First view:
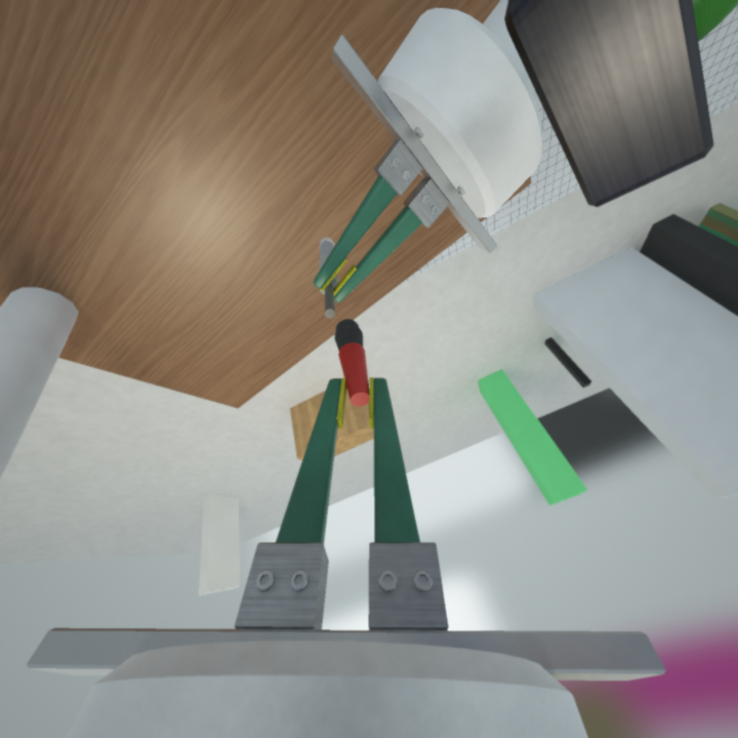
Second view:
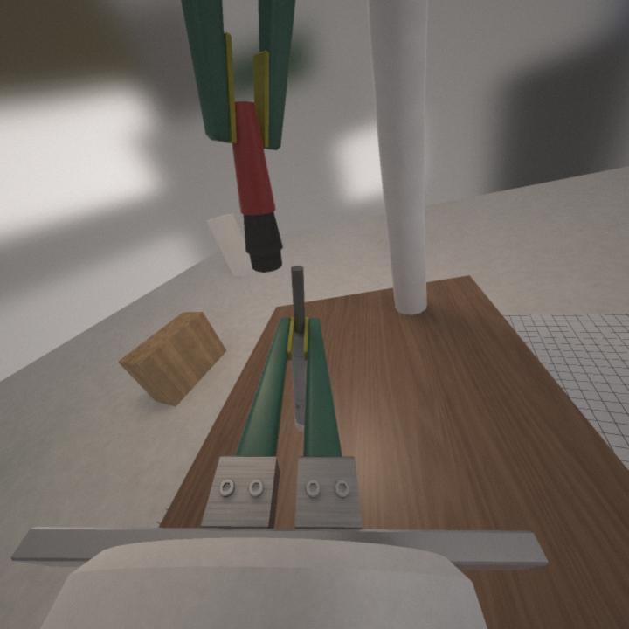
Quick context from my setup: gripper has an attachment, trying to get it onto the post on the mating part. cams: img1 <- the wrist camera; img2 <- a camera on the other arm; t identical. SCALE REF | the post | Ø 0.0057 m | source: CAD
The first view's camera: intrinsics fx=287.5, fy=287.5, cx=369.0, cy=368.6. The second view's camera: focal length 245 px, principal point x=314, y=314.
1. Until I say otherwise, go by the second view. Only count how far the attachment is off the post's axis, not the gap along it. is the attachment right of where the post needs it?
no

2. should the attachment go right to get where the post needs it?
yes

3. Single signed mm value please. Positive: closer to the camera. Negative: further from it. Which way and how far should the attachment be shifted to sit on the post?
3.4

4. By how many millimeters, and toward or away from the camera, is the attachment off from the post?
3.4 mm away from the camera.

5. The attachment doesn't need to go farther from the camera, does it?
No, it doesn't.

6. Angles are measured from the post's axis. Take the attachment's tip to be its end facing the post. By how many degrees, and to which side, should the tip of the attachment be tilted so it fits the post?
2° to the left

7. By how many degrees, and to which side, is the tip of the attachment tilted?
2° to the right

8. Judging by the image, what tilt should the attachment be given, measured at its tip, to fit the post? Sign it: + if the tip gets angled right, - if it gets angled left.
-2°
